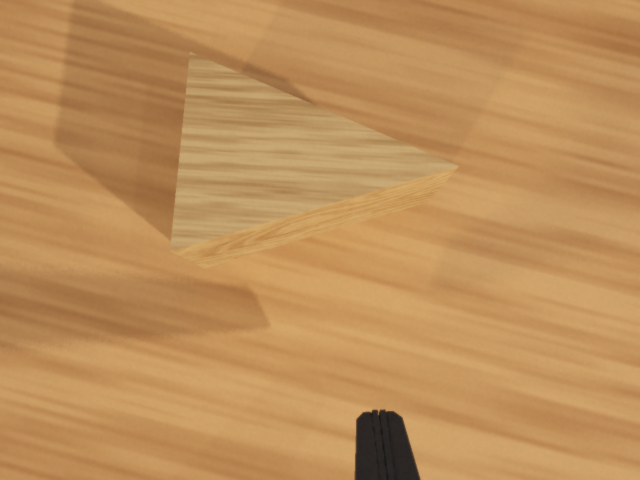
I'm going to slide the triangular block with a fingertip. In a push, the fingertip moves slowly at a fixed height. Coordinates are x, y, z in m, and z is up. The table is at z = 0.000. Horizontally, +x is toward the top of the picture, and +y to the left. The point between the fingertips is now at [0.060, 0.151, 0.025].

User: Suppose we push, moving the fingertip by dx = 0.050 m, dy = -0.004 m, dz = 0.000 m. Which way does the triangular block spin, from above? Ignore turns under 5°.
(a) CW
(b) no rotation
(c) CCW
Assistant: c

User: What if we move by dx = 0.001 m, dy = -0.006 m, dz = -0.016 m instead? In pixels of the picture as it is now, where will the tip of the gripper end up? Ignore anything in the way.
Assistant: [398, 404]

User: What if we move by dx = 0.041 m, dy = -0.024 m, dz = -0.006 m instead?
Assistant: [489, 207]
